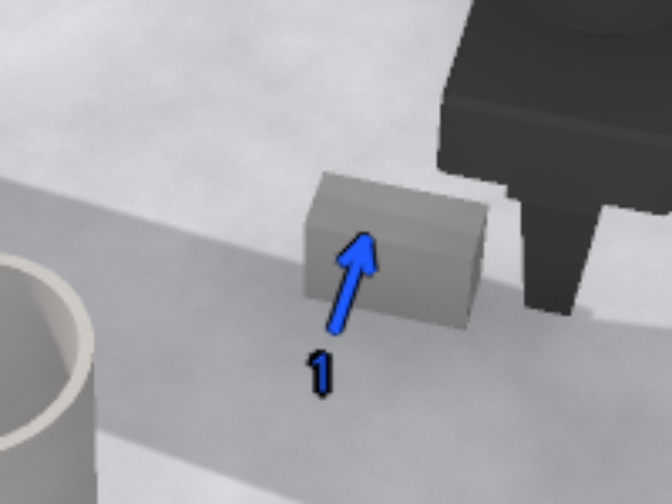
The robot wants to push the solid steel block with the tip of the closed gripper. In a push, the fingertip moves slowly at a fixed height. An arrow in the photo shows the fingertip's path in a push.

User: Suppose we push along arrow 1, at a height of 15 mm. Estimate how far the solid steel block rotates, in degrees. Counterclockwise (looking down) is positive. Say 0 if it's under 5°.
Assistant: -28
